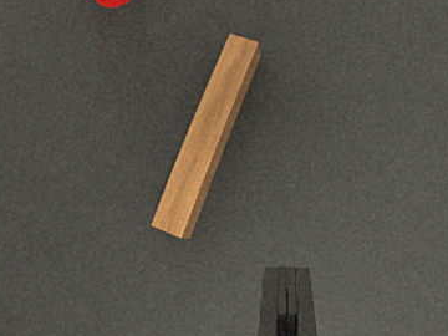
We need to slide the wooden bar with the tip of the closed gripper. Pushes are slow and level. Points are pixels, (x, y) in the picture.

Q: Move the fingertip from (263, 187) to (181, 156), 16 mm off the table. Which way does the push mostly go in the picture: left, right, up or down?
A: left

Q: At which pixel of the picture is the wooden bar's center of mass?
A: (209, 134)

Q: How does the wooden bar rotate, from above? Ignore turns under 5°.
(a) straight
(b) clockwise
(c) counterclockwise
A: b
